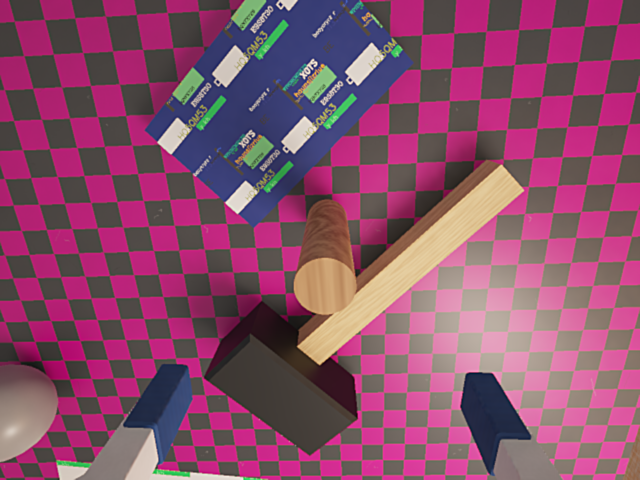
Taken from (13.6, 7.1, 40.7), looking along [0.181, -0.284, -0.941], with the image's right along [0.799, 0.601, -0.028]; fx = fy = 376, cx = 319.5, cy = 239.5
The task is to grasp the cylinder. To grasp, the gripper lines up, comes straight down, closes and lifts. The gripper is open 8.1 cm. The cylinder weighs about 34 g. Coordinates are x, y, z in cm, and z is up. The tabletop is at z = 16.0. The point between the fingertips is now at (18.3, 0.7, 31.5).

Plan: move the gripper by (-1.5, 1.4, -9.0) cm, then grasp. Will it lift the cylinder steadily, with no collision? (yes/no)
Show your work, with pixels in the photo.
Open fingertips: (241, 226) and (401, 229)
Their height above the table: 6.5 cm
Way in: clear.
The fingers overlap it by 3.8 cm from their tips.
They meet a corner or a slope.
That's too steep for friction to hold.
Answer: no

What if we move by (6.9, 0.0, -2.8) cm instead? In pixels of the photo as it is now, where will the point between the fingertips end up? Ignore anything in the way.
(462, 424)

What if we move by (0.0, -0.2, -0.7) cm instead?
(322, 375)
